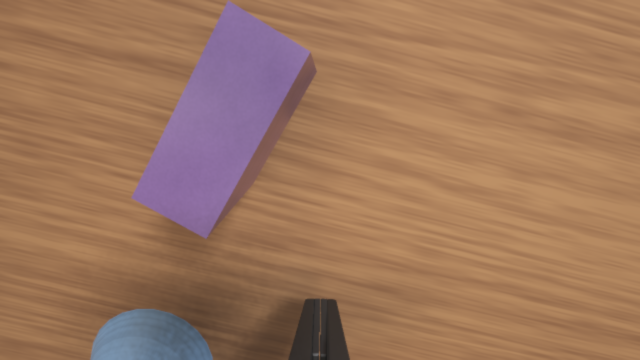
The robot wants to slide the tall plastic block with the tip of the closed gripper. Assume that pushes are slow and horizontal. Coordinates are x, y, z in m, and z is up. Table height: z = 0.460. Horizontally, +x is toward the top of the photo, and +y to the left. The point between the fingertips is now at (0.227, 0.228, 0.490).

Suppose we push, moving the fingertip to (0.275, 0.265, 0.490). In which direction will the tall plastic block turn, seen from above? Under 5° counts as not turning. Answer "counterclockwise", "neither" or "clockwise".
clockwise
